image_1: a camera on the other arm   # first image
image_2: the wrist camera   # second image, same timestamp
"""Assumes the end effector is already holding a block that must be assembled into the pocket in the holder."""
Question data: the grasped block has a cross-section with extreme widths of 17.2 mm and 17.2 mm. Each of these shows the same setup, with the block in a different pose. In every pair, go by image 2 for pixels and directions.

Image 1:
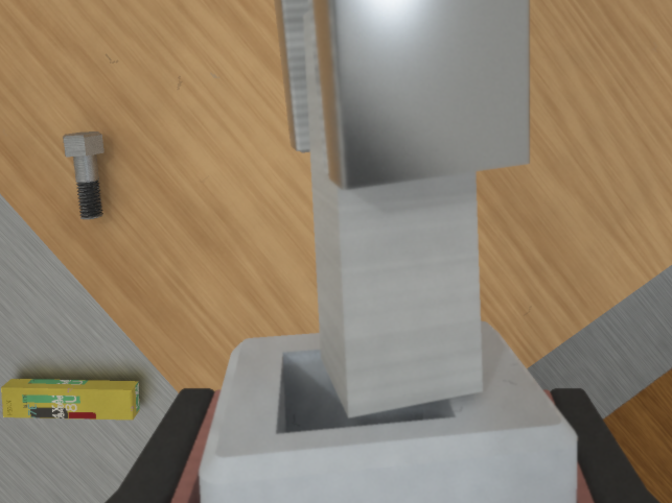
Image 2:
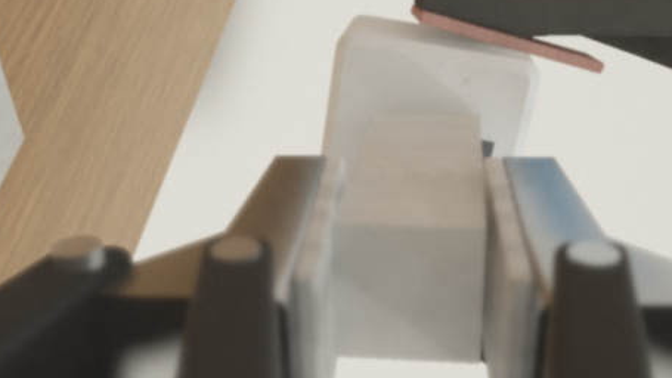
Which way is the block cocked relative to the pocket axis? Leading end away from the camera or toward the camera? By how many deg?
toward, 1°

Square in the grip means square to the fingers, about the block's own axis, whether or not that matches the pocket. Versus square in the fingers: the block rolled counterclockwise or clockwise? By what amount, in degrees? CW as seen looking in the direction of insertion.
0°

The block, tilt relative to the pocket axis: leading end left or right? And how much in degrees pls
right, 2°
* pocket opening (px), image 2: (421, 189)
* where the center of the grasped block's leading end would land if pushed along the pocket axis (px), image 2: (426, 162)

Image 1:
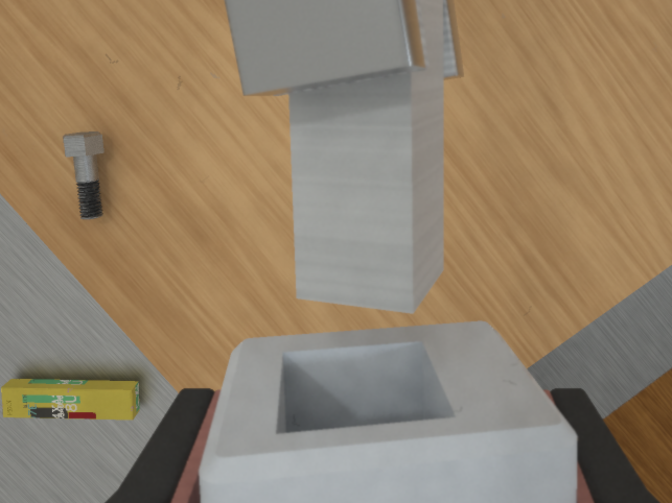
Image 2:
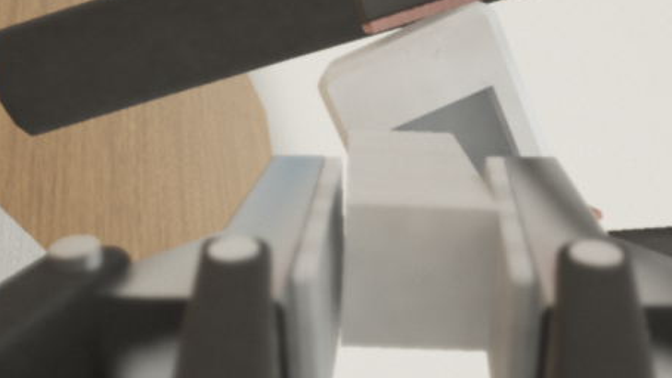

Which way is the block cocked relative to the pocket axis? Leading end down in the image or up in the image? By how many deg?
down, 1°

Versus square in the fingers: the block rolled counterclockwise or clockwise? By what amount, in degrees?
clockwise, 3°

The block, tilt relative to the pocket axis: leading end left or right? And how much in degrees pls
left, 2°
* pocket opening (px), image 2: (459, 161)
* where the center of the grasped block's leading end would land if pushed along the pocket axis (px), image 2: (396, 168)

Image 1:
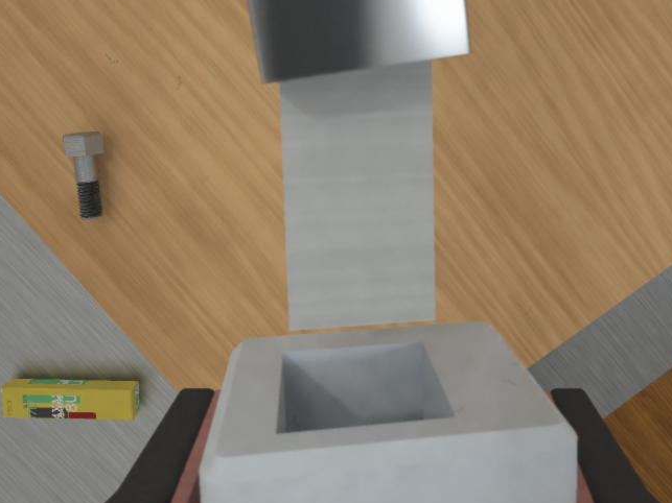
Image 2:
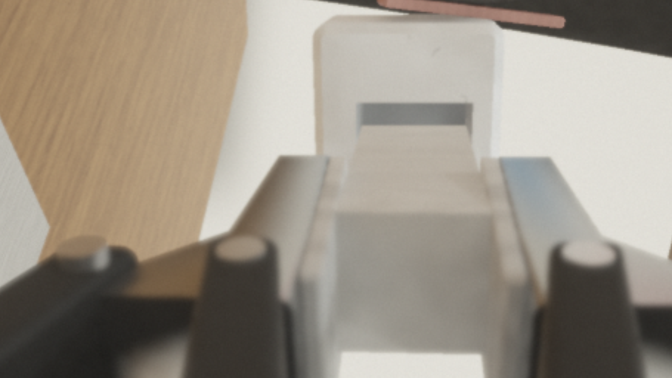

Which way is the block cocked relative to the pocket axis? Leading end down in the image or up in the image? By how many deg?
0°

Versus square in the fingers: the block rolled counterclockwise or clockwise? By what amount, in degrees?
0°

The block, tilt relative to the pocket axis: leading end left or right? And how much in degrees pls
0°
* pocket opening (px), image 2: (413, 159)
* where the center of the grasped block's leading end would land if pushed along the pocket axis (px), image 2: (413, 159)
